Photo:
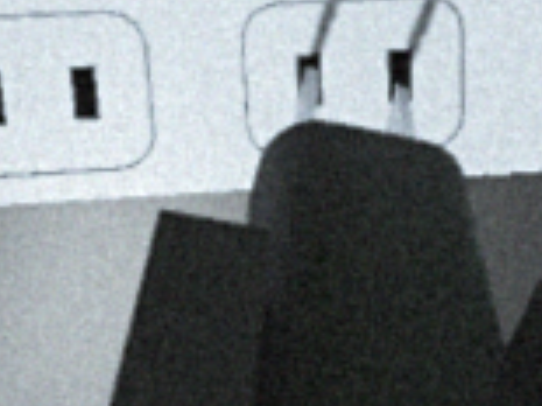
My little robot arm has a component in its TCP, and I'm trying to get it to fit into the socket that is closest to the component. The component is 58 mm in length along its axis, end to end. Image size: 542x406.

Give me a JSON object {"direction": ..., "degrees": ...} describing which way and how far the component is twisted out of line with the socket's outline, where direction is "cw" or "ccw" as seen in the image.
{"direction": "cw", "degrees": 17}
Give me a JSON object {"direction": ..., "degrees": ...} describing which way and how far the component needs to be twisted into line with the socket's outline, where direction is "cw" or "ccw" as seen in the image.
{"direction": "ccw", "degrees": 17}
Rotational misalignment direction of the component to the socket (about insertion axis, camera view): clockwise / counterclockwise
clockwise
